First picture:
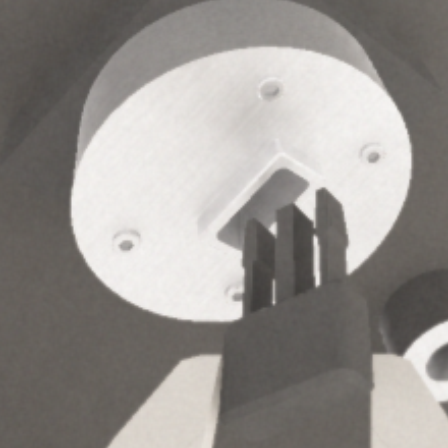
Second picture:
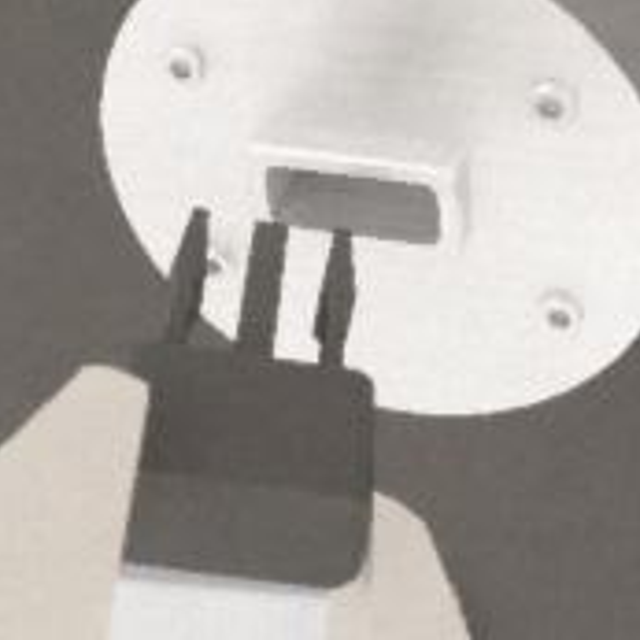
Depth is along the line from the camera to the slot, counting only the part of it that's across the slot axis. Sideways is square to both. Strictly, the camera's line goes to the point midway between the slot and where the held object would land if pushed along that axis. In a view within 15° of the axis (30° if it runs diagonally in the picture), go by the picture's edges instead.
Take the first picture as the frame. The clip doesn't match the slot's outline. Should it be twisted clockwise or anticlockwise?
anticlockwise
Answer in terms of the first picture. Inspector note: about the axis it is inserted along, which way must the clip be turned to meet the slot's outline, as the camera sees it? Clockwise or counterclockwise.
counterclockwise
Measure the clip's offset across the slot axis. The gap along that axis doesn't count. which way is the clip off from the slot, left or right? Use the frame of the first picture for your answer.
right
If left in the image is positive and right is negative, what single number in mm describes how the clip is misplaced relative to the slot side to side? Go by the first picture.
-5.1 mm
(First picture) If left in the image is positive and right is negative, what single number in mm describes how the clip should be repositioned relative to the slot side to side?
+5.1 mm
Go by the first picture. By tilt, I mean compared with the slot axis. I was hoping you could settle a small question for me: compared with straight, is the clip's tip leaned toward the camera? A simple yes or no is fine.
Yes
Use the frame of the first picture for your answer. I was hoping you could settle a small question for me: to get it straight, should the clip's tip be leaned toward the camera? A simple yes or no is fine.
No
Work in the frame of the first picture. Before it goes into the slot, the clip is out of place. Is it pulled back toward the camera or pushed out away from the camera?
Pulled back
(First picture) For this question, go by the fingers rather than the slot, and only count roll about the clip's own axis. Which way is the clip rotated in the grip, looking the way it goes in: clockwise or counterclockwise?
counterclockwise
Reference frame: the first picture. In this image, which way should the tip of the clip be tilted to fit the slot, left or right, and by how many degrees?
Left, 12 degrees
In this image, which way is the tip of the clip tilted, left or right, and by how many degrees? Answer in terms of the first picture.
Right, 12 degrees
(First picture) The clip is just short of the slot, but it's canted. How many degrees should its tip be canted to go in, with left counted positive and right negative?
+12°
